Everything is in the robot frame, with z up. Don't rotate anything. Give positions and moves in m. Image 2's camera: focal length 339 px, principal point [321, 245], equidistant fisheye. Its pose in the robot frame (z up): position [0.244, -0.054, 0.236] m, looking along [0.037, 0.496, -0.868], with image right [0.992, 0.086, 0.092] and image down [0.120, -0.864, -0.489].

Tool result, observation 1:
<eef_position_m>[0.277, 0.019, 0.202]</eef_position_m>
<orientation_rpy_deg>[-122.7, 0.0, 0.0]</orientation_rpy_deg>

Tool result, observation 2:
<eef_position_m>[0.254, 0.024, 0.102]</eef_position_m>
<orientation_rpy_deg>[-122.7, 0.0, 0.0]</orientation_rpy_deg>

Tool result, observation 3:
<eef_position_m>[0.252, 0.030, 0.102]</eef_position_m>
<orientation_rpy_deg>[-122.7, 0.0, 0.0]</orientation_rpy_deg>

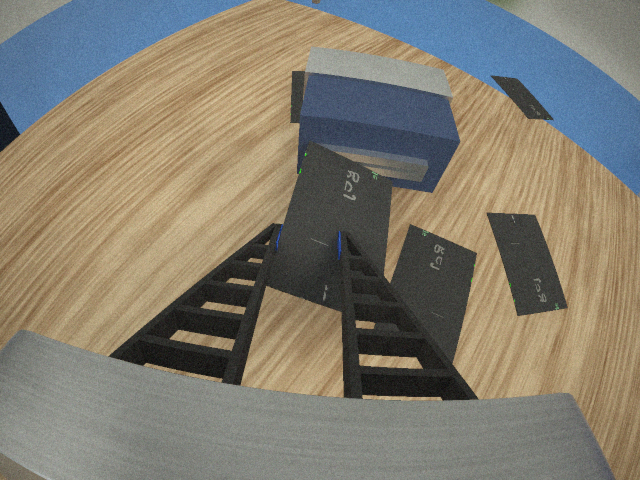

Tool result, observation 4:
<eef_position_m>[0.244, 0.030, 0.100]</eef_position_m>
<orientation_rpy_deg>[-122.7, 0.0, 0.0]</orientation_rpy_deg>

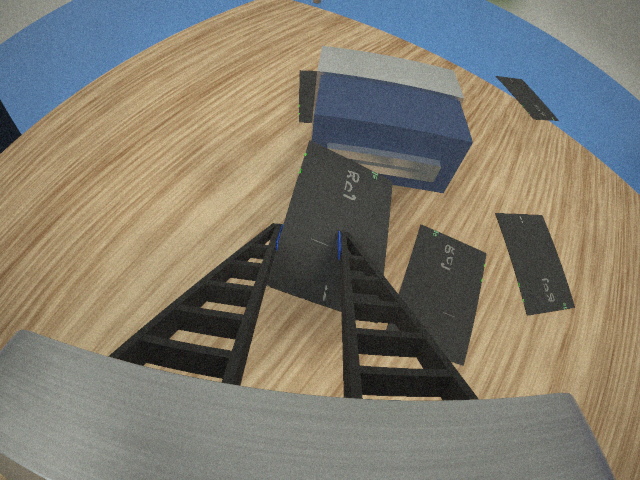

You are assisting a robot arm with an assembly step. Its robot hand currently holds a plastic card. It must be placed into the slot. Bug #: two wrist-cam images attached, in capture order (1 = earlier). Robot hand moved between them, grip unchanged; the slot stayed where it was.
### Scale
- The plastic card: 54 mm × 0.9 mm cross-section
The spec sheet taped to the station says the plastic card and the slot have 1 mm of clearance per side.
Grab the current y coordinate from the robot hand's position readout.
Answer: 0.030 m
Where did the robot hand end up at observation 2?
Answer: [0.254, 0.024, 0.102]
